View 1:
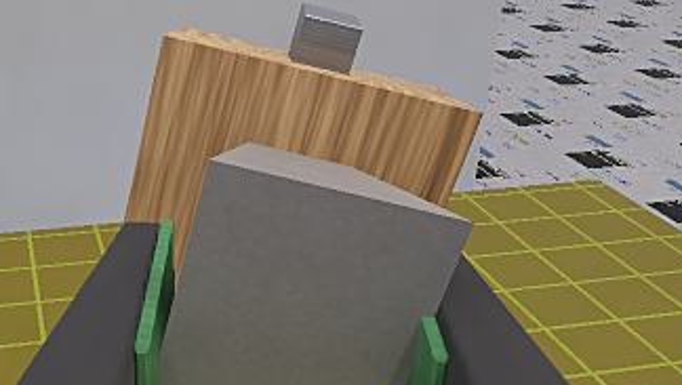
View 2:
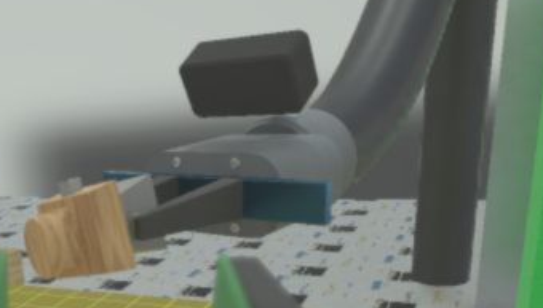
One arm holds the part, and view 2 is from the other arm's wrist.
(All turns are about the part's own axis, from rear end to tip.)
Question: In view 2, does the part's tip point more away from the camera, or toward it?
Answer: toward
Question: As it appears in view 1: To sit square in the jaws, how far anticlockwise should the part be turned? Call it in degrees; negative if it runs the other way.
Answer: 13.1
